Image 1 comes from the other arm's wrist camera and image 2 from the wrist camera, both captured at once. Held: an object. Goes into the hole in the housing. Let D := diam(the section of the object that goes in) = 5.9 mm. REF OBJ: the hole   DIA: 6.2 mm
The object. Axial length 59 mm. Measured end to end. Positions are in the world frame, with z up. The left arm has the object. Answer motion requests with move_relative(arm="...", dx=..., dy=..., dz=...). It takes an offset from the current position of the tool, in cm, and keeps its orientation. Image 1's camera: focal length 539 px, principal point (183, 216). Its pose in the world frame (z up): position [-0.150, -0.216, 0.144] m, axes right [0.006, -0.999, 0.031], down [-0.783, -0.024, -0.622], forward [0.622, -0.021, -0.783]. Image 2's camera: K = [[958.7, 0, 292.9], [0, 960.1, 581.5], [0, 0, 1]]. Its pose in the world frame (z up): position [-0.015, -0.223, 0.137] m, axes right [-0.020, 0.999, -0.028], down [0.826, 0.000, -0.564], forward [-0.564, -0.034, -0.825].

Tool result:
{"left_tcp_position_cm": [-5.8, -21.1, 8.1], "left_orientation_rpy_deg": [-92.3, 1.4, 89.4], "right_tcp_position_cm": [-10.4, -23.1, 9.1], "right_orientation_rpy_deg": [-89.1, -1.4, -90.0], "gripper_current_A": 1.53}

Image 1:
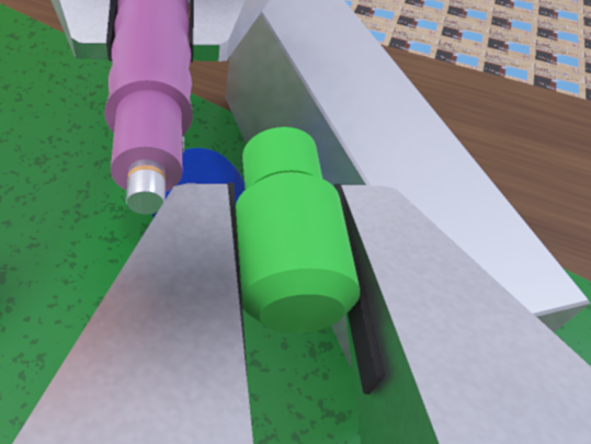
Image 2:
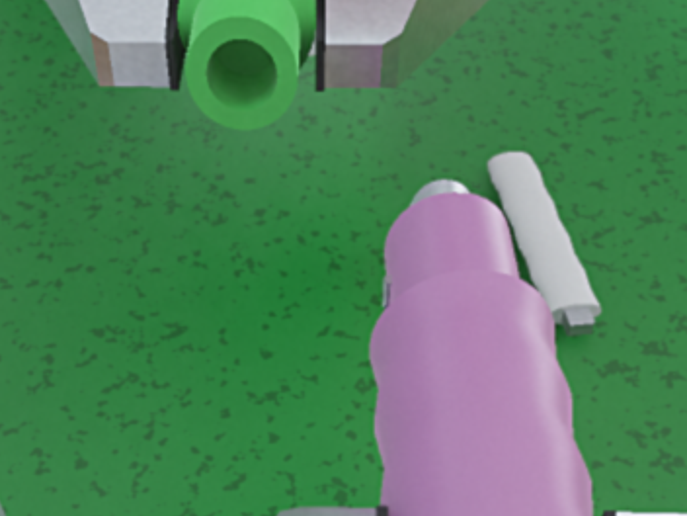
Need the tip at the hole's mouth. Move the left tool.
move_relative(arm="left", dx=-0.1, dy=-1.8, dz=1.2)
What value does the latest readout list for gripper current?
1.53 A
